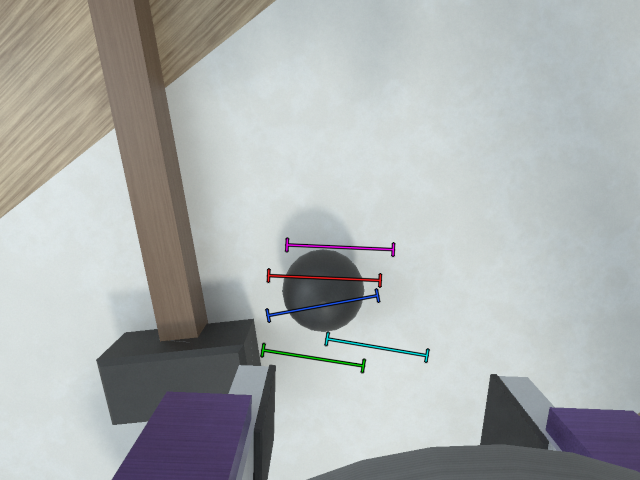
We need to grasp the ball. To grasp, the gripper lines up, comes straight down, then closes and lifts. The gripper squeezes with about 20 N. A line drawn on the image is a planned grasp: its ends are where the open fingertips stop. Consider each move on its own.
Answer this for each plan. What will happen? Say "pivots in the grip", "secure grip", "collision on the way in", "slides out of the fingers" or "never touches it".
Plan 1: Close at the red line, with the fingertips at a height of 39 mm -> slides out of the fingers
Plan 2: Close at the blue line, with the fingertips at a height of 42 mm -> slides out of the fingers
